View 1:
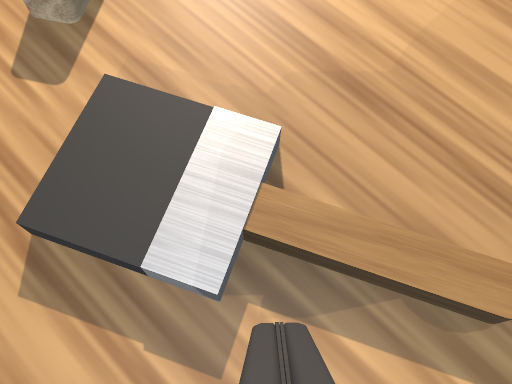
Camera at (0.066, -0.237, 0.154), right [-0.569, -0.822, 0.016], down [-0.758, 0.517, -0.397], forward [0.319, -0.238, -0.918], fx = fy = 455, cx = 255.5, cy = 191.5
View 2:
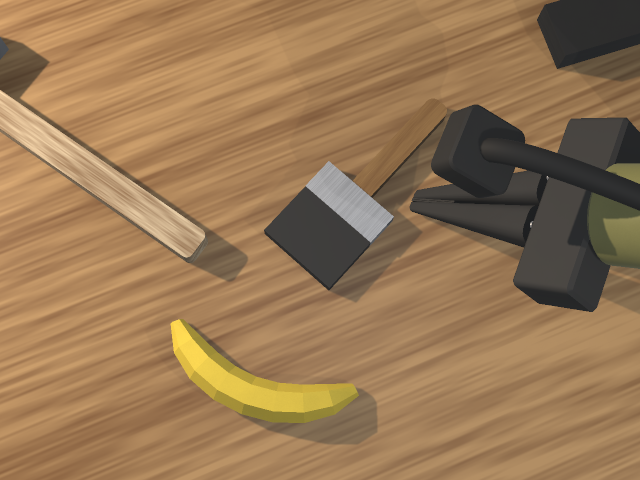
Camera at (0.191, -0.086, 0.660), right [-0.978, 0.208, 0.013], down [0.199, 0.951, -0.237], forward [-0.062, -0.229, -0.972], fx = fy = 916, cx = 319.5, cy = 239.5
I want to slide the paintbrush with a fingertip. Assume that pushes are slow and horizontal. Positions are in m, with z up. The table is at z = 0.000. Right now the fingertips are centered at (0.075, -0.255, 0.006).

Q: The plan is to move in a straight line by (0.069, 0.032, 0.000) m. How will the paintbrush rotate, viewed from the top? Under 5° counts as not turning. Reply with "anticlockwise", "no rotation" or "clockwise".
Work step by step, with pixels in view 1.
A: The push goes from (279, 327) to (87, 211).
In view 1, it goes mostly left.
The center of mass is at (227, 203).
The push's line passes below the center of mass.
Pushing left, below the center of mass, turns it clockwise.
Answer: clockwise

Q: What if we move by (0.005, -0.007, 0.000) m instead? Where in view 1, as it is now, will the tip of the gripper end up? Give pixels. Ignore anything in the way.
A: (286, 300)

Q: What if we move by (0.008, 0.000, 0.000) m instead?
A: (263, 305)

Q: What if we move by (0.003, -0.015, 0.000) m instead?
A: (312, 293)
